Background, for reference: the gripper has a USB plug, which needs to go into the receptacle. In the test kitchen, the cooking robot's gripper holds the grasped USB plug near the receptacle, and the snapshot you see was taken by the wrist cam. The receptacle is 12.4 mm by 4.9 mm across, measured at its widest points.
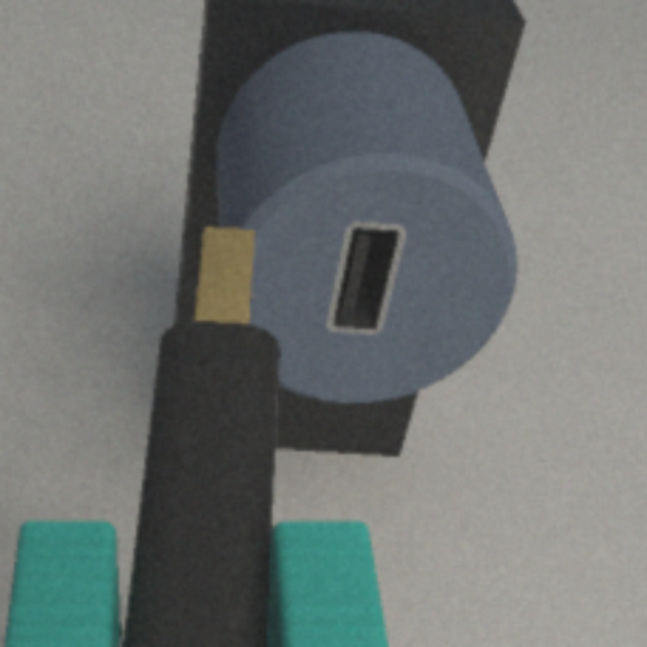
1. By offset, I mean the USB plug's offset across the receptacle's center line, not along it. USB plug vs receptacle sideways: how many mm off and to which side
13 mm, left
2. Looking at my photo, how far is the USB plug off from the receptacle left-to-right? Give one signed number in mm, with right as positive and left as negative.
-13 mm
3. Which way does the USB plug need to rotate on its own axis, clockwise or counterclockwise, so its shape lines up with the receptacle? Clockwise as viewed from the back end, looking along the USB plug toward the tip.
clockwise
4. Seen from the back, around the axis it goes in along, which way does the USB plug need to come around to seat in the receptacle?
Clockwise
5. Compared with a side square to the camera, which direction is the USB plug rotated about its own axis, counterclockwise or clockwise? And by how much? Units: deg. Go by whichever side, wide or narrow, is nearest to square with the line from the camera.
counterclockwise, 1.8°
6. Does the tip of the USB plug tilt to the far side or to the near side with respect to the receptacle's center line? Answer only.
near side
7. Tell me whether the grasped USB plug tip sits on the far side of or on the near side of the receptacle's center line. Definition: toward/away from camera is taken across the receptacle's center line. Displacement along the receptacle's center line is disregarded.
near side
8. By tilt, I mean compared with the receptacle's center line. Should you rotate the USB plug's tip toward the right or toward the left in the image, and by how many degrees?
Toward the left, 7.0°
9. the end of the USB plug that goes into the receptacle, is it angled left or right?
right
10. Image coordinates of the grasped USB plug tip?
(227,274)
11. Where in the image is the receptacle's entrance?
(364,280)
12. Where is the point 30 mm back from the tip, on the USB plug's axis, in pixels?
(203,554)
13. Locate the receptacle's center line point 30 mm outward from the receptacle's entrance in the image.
(404,470)
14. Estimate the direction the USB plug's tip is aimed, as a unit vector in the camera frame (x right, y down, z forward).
[0.09, -0.83, 0.54]
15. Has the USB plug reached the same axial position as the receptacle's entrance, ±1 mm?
no
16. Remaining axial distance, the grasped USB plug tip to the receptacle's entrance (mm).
13 mm
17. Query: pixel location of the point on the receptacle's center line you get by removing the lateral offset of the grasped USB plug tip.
(380,355)
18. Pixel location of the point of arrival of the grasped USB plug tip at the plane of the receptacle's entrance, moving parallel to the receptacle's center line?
(224,202)
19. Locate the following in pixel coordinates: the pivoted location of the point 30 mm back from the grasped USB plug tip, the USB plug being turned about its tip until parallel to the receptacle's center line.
(238,499)
